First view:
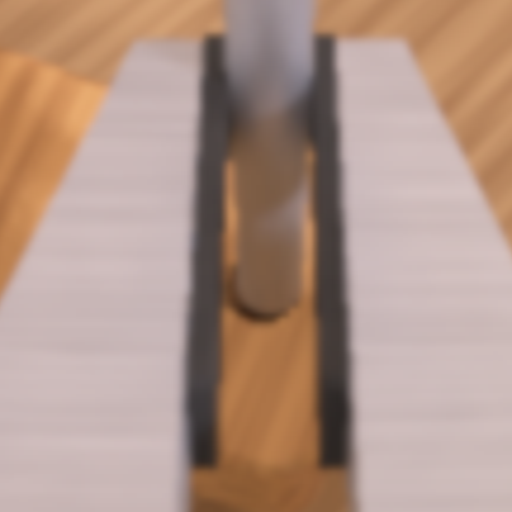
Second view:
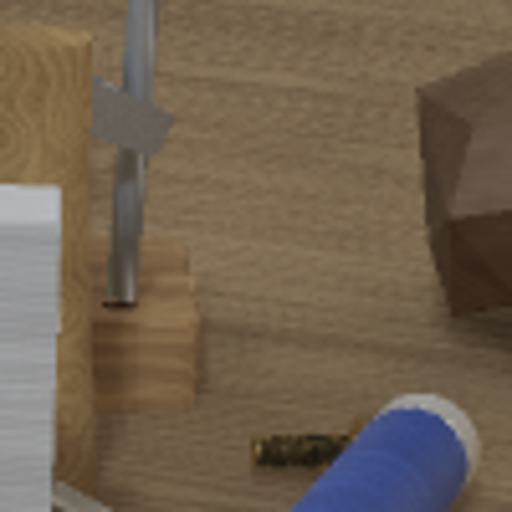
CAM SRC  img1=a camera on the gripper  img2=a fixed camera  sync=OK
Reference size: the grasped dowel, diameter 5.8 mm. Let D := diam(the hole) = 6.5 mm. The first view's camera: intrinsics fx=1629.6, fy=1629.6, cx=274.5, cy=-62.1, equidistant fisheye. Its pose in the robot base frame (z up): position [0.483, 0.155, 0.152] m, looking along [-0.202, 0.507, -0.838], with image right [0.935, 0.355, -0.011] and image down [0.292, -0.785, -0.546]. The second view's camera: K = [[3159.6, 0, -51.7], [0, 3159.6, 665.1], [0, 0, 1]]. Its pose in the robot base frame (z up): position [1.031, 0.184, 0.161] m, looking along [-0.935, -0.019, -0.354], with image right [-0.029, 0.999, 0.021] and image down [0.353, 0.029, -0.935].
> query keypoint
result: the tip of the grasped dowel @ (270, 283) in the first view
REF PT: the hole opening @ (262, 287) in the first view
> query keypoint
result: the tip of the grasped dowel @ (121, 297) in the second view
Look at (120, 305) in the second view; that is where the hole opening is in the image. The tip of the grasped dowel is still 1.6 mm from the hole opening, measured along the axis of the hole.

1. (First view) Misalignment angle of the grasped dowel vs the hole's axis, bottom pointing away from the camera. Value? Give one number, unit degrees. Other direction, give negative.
-2
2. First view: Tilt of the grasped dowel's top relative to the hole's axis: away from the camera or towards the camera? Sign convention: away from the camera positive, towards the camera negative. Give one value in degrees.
2
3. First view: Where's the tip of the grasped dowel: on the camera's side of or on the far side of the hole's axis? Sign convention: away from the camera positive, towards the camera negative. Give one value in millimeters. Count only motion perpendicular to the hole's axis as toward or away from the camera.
0
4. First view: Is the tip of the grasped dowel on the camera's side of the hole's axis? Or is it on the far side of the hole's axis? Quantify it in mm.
0 mm
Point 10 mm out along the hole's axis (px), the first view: (260, 244)
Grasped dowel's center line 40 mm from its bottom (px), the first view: (269, 46)
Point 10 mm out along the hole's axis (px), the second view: (123, 252)
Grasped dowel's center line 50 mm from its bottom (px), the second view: (142, 24)
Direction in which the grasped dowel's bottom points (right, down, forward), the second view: [-0.06, 0.93, 0.35]
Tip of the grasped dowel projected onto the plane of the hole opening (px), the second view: (121, 306)
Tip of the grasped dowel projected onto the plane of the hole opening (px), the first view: (270, 290)
